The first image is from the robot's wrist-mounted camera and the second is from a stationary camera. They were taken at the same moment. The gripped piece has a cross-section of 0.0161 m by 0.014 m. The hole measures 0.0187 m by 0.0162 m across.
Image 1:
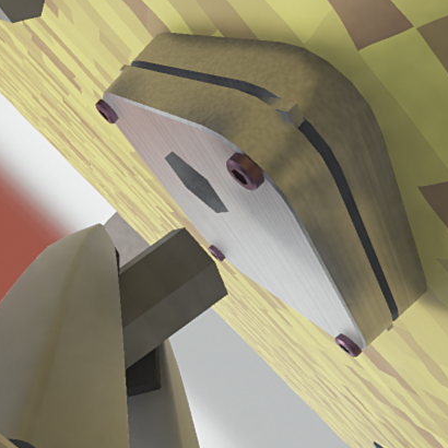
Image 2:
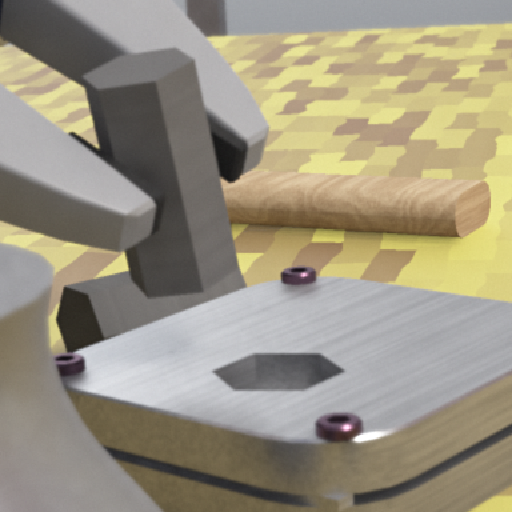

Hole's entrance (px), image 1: [195, 184]
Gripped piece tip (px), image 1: [199, 260]
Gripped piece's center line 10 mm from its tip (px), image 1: [154, 293]
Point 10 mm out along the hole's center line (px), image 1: [160, 219]
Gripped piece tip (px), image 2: [184, 273]
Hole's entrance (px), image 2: [278, 371]
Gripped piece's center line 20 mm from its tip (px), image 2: [155, 145]
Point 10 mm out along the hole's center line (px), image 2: [273, 301]
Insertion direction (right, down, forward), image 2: [0.08, 0.97, 0.23]
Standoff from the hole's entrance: 12 mm
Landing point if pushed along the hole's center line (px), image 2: [190, 352]
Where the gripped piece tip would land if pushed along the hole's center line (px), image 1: [247, 212]
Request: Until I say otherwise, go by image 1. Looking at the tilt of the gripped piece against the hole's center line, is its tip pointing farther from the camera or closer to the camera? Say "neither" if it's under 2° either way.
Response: Farther
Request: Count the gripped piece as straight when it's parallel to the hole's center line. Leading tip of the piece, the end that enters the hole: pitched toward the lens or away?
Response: Away
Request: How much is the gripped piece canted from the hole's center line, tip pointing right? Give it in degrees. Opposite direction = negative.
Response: 9
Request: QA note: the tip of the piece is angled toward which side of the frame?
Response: Right
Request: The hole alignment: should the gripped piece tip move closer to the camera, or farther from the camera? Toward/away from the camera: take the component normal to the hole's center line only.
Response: Farther
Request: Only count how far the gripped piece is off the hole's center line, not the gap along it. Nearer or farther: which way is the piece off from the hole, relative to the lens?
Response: Nearer
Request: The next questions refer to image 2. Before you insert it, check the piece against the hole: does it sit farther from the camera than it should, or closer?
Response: Farther
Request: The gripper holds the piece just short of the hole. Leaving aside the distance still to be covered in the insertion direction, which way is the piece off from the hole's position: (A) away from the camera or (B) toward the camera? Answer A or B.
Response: A
